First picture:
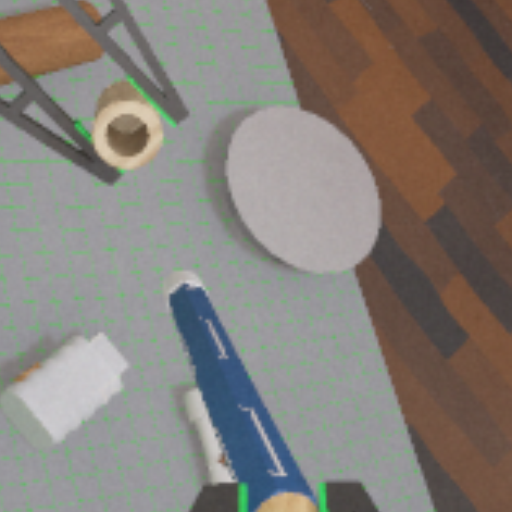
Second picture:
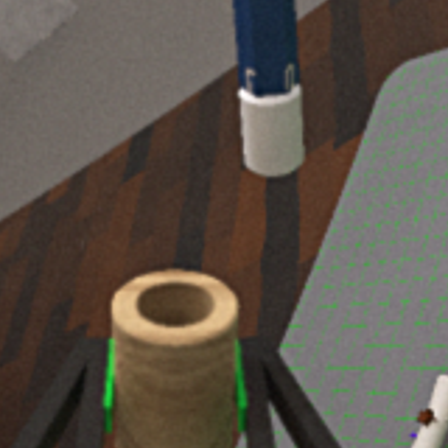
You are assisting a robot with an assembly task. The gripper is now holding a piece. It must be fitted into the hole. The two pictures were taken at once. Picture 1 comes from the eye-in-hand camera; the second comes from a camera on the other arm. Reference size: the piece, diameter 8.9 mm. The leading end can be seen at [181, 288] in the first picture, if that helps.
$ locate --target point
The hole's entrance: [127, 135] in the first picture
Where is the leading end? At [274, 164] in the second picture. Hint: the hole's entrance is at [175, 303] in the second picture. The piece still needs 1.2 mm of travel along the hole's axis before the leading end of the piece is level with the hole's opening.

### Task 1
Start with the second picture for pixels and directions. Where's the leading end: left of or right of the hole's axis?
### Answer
right
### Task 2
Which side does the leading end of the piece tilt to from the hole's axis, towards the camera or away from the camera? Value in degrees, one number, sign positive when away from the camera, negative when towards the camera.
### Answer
+3
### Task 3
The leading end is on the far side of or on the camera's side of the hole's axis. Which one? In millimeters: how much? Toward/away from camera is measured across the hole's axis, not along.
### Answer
34 mm to the far side
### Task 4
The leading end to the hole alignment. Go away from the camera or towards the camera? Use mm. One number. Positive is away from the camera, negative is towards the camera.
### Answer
-34
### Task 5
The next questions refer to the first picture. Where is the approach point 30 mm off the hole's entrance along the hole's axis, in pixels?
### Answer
[127, 163]
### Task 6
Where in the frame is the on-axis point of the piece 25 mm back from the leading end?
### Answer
[193, 314]
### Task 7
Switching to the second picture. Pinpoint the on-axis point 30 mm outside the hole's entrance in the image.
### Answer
[176, 85]
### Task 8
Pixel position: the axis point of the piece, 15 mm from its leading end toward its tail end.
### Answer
[269, 78]
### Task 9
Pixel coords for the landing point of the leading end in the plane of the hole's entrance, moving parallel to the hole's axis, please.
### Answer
[274, 171]
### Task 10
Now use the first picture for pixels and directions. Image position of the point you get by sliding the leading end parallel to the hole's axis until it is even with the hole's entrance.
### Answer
[181, 286]
